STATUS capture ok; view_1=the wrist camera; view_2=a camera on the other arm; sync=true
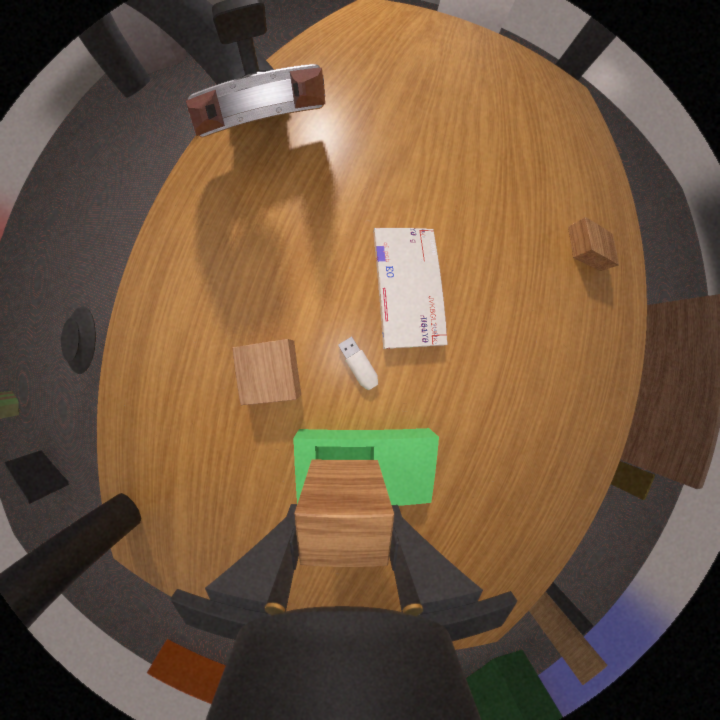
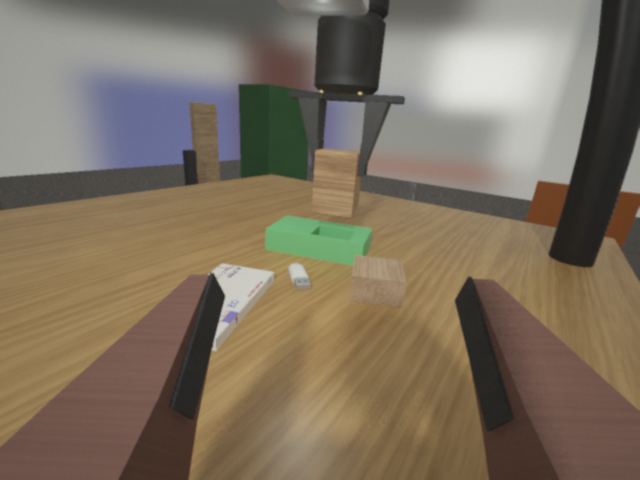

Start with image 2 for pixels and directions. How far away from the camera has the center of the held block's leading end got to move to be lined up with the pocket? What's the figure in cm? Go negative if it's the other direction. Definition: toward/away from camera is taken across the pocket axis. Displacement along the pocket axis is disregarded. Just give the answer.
+0.01
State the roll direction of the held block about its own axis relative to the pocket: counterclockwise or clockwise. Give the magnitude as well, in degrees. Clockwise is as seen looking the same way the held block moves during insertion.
0°
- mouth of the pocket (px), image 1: (344, 467)
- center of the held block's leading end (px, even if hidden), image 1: (344, 482)
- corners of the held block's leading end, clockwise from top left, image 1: (313, 460), (376, 460), (374, 501), (314, 501)
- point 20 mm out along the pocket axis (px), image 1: (344, 480)
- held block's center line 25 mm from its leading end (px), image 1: (344, 503)
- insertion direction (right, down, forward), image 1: [-0.01, -0.01, 1.00]
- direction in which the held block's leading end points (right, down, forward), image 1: [-0.01, -0.01, 1.00]
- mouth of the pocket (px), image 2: (333, 232)
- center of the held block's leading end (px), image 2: (335, 211)
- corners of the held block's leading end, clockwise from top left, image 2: (312, 212), (321, 205), (356, 210), (350, 218)
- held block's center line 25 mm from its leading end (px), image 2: (337, 187)
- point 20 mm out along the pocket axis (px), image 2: (335, 214)
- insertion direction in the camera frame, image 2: [-0.06, 0.93, 0.35]
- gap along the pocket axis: 2.25 cm
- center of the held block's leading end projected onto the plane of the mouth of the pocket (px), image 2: (333, 232)
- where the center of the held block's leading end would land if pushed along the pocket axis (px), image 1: (344, 467)
